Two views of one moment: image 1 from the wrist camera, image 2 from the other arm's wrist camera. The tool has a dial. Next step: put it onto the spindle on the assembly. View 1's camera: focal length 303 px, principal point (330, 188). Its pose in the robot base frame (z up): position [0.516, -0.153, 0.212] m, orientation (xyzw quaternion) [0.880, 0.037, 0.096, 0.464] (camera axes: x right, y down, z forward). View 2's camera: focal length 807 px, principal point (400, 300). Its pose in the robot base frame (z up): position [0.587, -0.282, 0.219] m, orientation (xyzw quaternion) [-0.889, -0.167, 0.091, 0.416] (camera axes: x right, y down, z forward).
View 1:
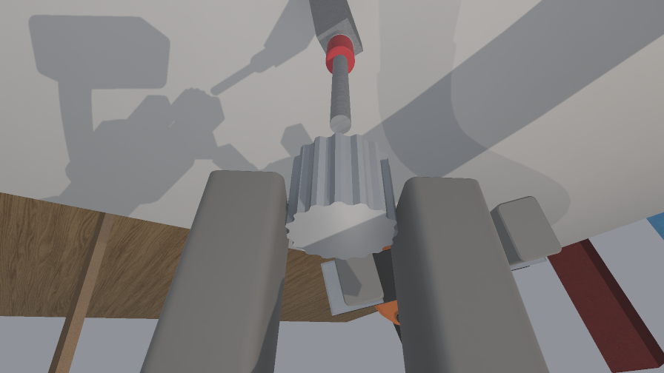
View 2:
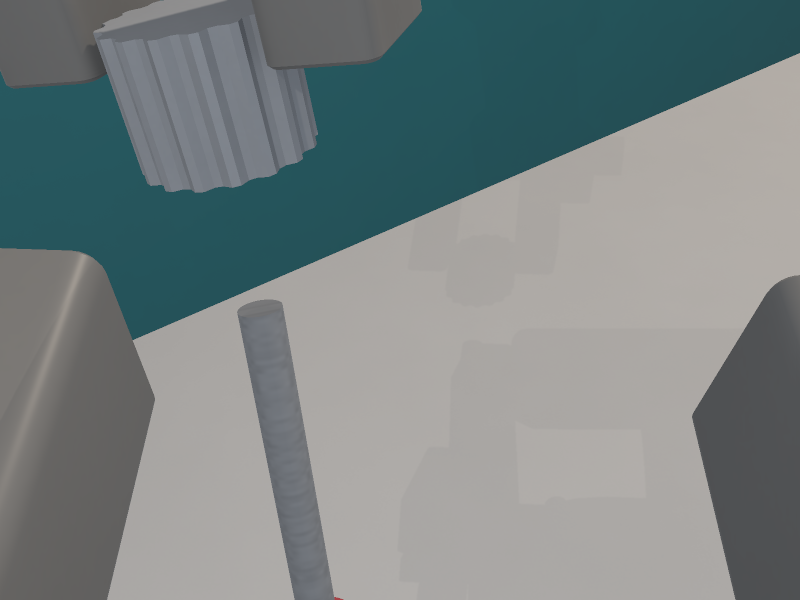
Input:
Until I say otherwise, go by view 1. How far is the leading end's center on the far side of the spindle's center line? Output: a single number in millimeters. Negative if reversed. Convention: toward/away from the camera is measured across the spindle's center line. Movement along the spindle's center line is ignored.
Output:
-0.1
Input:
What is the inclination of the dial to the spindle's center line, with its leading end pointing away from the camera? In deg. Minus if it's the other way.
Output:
-11
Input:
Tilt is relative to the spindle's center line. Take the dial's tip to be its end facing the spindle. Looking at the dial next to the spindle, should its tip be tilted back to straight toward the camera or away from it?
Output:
Its tip should be tilted back away from the camera.
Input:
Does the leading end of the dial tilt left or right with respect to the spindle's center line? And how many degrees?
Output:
0°
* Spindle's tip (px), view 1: (340, 124)
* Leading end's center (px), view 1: (341, 169)
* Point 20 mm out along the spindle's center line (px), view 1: (340, 166)
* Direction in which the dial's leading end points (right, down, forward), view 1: [0.02, -0.78, 0.62]
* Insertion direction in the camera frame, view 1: [0.02, -0.65, 0.76]
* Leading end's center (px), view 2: (231, 152)
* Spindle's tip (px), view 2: (259, 308)
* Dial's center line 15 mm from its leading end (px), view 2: (197, 31)
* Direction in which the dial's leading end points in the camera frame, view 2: [0.15, 0.83, 0.54]
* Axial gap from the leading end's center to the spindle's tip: 21.1 mm
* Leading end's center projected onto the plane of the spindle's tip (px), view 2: (260, 308)
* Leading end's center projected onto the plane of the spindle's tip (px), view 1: (340, 124)
